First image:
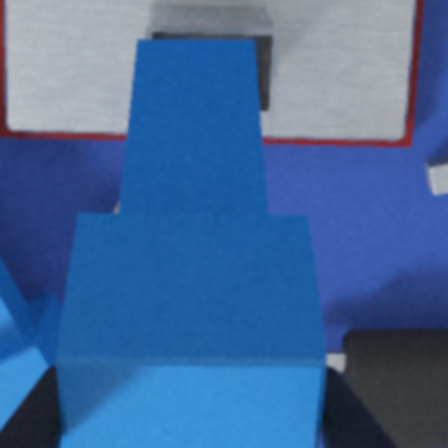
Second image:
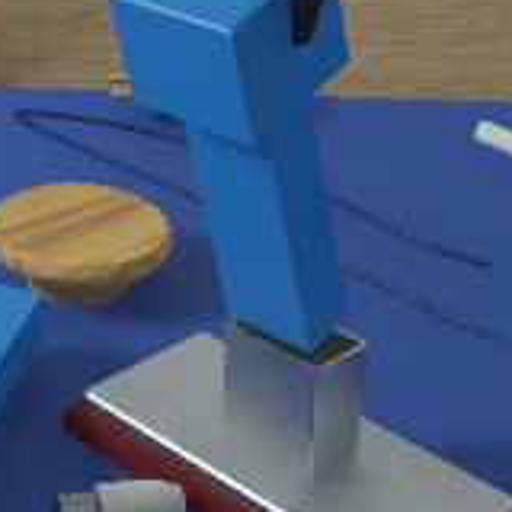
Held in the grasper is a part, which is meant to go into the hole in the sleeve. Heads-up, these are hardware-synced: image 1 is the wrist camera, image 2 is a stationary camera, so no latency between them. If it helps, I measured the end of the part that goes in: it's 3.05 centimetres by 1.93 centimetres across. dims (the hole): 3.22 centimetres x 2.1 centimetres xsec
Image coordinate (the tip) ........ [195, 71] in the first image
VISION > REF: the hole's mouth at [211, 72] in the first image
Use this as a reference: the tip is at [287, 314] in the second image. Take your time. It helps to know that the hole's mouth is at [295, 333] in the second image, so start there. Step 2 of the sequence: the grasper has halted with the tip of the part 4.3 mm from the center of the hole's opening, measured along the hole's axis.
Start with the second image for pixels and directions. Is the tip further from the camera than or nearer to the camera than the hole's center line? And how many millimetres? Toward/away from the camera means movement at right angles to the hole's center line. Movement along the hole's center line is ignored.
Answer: 3.3 mm further
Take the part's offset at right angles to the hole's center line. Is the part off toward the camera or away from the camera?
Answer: away from the camera
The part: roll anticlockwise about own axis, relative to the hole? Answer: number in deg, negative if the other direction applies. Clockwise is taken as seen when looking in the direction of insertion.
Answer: +2
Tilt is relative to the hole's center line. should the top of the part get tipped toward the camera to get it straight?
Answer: no
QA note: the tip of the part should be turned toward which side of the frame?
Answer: Left
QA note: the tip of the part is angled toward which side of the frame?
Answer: Right
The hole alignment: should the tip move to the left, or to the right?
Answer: Right
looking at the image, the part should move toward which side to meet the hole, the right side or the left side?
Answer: the right side
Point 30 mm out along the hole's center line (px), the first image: [214, 97]
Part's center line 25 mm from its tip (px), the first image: [194, 122]
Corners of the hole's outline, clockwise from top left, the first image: [151, 31], [273, 35], [269, 111], [150, 108]
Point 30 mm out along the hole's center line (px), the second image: [302, 246]
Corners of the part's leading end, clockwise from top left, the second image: [228, 314], [266, 277], [348, 314], [309, 353]
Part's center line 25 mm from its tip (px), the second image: [275, 254]
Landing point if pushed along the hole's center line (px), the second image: [286, 326]
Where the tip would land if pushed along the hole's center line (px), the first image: [195, 68]
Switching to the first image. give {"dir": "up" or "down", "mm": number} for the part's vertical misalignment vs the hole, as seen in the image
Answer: {"dir": "up", "mm": 1.0}
